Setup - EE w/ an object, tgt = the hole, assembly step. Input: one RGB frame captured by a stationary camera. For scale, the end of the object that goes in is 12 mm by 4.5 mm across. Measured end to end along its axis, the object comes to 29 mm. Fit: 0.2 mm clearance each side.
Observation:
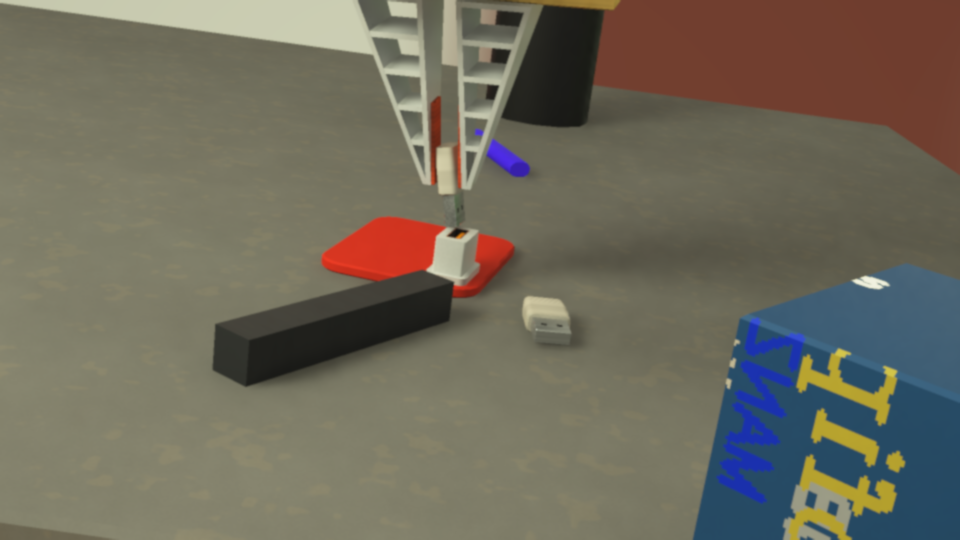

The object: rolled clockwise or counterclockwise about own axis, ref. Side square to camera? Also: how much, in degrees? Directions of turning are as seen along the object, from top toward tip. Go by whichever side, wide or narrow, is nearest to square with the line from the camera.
Clockwise, 17 deg
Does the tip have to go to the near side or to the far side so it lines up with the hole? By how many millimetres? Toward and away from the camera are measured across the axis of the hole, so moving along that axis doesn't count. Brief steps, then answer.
Tip at (455, 224), hole at (458, 233)
Gap along the axis ≈ 1.8 mm
Pushed straight in, it lands at (454, 228)
Its miss has a component of 4.3 px to the far side
Scale that way ≈ 0.77 px/mm
Offset = 4.3 / 0.77 = 5.6 mm
Answer: Near side, 5.6 mm
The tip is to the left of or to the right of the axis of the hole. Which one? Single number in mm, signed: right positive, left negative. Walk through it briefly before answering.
Tip at (455, 224), hole at (458, 233)
Gap along the axis ≈ 1.8 mm
Pushed straight in, it lands at (454, 228)
Its miss has a component of 3.8 px left
Scale that way ≈ 2.73 px/mm
Offset = 3.8 / 2.73 = 1.4 mm
Answer: -1.4
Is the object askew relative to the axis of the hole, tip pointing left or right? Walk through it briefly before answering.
Tip at (455, 224)
20 mm back along its center line: (451, 170)
If it were straight, that would be at (462, 171)
The difference has a component of 11.1 px left
At about 2.75 px/mm, that's 11.1 / 2.75 = 4.0 mm
Its top leans asin(4.0 / 20) = 12° that way, so its tip points right
Answer: Right
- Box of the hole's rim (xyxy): [446, 228, 468, 239]
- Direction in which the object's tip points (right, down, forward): [0.07, 0.97, 0.23]
